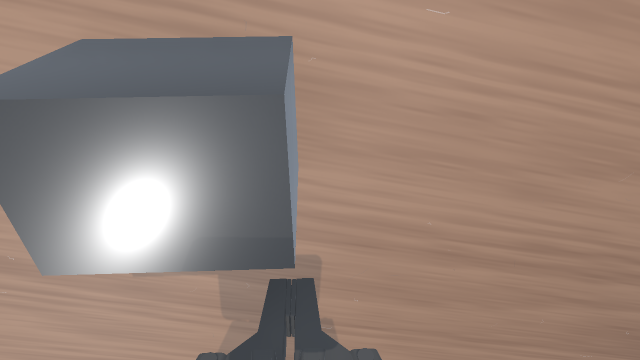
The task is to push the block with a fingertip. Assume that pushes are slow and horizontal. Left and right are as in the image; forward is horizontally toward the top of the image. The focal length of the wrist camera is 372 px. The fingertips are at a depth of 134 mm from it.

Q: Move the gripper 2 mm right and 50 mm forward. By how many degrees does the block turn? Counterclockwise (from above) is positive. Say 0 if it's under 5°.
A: 29
